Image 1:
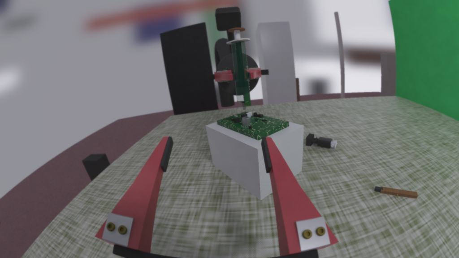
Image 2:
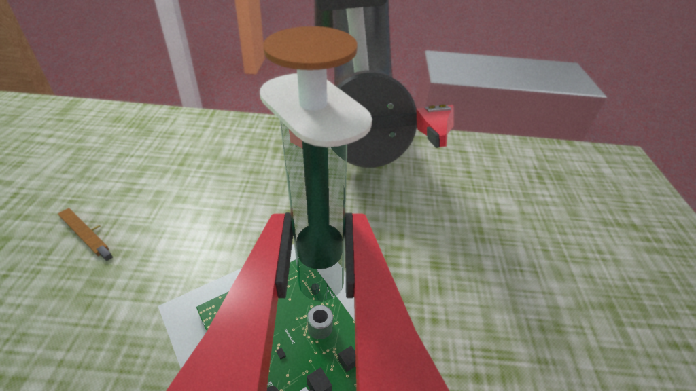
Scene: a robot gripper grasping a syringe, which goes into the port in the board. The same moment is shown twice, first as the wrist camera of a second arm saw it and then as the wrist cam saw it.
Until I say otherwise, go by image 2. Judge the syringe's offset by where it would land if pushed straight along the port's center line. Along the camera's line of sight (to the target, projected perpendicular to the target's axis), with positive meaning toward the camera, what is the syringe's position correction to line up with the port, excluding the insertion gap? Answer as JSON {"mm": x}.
{"mm": 1}

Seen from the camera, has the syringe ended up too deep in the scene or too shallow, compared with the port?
Too deep

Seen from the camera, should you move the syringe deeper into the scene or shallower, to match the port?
Shallower

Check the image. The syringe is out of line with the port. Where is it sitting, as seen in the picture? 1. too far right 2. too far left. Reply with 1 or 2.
1

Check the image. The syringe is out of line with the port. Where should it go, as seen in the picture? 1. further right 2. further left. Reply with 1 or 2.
2

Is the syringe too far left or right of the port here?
right

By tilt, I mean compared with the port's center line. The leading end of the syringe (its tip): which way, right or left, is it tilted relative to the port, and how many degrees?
Right, 2°

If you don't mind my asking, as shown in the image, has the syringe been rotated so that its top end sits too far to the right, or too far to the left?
Its top end sits 2° too far to the left.

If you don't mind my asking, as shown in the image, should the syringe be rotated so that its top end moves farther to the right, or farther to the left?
Its top end should move 2° farther to the right.
